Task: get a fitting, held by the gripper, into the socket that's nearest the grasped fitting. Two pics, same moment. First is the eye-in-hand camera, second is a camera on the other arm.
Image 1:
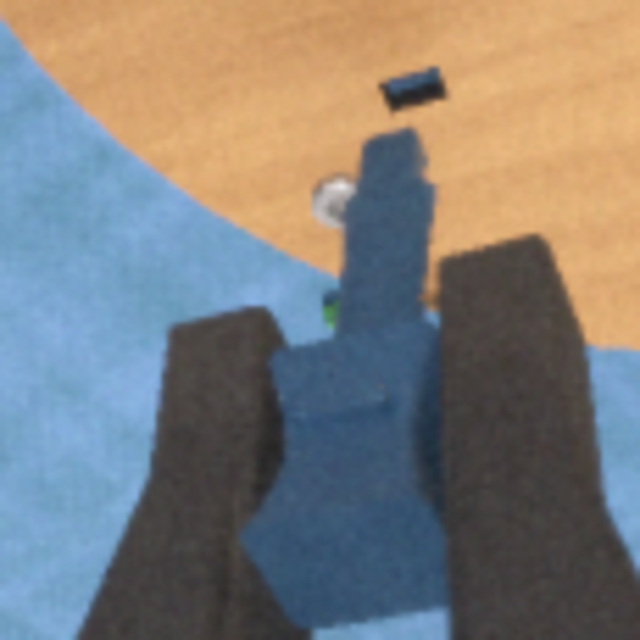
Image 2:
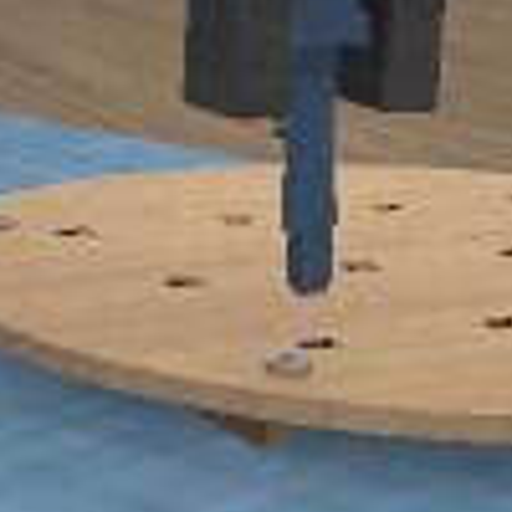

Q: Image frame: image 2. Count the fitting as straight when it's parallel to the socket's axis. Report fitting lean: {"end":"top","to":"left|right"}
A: {"end":"top","to":"left"}
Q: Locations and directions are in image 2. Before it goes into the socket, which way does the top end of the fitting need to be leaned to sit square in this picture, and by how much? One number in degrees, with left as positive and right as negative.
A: -3°
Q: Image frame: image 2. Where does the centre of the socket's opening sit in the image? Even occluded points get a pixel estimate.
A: [317, 344]
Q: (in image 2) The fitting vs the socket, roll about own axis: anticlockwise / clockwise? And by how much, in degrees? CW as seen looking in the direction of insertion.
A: Unclear from this view: somewhere between 18° clockwise and 11° anticlockwise. I'd look again from closer, or from another side.
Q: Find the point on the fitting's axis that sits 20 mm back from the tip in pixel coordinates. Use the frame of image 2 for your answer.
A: [309, 107]
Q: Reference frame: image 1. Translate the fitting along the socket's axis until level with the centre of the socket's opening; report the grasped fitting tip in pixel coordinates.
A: [396, 95]
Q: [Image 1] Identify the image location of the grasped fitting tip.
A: [396, 139]
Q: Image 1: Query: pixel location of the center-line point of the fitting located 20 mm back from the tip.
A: [379, 315]
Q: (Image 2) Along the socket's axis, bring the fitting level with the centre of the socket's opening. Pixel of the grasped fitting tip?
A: [306, 345]
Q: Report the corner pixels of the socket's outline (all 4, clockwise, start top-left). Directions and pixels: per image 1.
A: [377, 82], [437, 65], [449, 97], [390, 113]
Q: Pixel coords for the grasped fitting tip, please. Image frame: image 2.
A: [309, 293]
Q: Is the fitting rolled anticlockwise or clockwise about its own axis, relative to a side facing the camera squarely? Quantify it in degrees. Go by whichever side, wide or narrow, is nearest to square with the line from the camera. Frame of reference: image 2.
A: Unclear from this view: probably between 1° anticlockwise and 60° anticlockwise. I'd look again from closer, or from another side.
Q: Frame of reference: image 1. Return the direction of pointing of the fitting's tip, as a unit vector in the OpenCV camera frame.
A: [0.03, -0.50, 0.86]
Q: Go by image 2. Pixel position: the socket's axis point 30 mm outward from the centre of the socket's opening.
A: [332, 67]
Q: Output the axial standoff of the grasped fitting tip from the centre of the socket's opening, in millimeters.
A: 5.7
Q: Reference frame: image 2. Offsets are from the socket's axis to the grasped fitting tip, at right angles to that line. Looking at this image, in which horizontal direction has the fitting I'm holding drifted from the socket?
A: To the left.
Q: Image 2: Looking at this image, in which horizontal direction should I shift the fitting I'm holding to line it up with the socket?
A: To the right.
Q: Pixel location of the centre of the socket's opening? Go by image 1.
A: [413, 90]
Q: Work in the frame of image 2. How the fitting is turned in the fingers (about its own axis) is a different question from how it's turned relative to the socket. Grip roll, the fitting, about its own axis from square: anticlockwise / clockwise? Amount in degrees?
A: Hard to tell from this view: somewhere between 5° clockwise and 24° anticlockwise. A closer look or another angle would help.
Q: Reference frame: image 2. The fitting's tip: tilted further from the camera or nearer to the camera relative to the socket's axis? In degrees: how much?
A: 1° nearer
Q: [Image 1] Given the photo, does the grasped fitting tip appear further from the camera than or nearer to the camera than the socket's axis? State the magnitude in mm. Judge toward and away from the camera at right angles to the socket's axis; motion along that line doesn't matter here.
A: 0.5 mm further
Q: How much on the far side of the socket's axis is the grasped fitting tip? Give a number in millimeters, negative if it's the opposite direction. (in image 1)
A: 0.5
